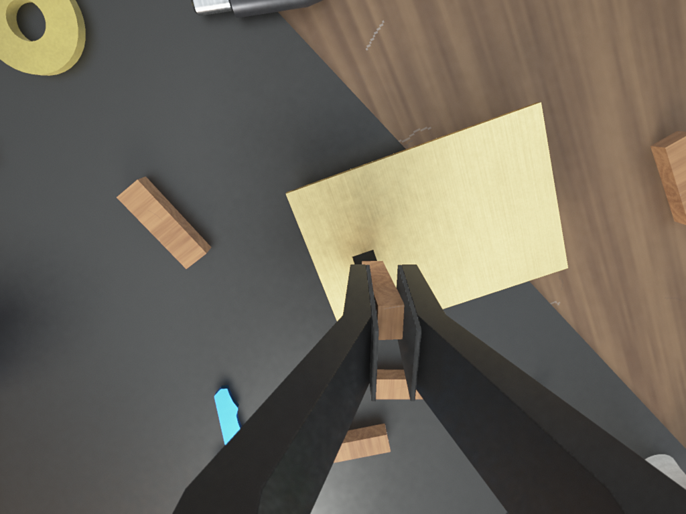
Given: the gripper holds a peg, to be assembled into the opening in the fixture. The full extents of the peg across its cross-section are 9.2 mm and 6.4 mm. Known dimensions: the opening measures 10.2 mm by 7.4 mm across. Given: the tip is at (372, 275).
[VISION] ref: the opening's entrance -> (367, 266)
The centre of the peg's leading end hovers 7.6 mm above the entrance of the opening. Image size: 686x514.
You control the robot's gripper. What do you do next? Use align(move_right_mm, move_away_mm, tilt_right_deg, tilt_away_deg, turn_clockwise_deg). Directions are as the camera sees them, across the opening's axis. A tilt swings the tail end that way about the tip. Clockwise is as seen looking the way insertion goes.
align(-0.7, 0.0, -2, 0, -19)
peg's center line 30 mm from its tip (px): (390, 321)
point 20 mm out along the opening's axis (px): (374, 292)
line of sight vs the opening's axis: 22 degrees
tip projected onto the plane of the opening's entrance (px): (369, 266)
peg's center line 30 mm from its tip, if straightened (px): (386, 322)
